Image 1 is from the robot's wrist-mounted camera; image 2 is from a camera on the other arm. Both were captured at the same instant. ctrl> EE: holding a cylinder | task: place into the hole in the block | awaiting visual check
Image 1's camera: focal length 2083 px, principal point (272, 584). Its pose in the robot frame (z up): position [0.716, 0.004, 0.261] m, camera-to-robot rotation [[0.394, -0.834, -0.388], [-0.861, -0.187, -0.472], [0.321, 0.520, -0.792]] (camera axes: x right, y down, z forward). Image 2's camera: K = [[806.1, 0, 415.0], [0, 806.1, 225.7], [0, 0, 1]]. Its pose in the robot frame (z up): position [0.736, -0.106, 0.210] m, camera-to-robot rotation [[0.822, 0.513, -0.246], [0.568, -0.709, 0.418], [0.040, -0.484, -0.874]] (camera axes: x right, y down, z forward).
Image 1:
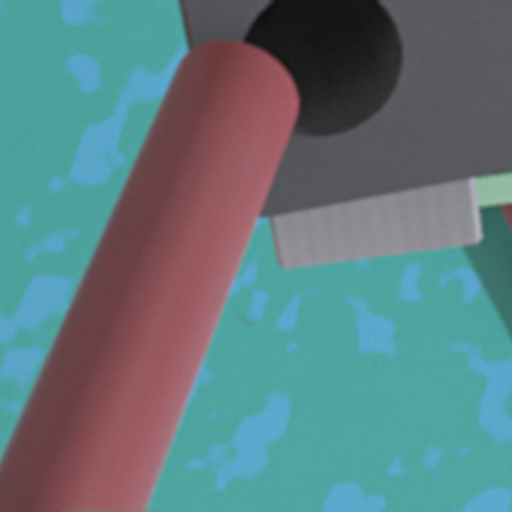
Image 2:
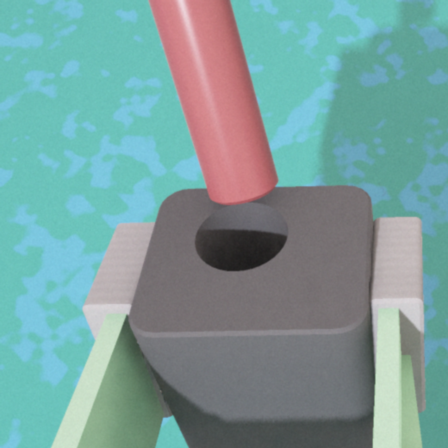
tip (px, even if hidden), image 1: (237, 89)
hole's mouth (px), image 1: (321, 61)
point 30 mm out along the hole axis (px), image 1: (371, 243)
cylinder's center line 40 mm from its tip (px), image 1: (91, 440)
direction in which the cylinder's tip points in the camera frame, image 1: [0.25, -0.76, 0.60]
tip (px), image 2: (245, 191)
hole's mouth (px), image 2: (241, 235)
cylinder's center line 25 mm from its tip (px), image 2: (197, 27)
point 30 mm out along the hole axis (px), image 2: (196, 67)
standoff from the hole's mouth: 1.9 mm
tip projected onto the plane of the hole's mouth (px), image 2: (247, 200)
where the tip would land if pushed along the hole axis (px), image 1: (235, 79)
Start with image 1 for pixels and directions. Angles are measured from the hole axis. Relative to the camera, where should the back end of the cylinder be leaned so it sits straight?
Toward the camera
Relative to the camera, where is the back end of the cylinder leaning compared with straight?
Away from the camera
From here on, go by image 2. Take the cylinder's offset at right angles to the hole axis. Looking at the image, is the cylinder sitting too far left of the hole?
No
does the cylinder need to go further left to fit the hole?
yes
